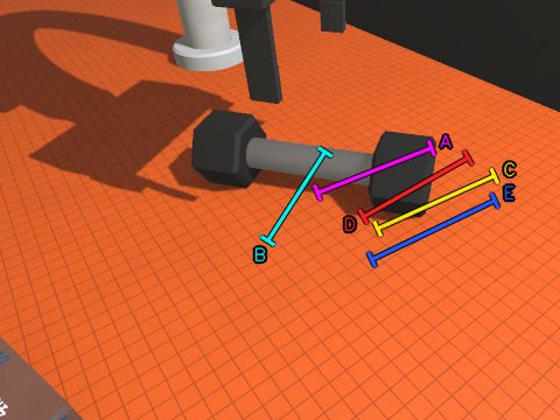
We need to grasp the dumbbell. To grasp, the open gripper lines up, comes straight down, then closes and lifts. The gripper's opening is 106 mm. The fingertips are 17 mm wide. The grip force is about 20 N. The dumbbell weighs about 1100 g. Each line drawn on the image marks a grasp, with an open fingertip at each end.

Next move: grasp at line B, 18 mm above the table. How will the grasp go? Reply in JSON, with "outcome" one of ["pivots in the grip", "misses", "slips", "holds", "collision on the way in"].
{"outcome": "holds"}
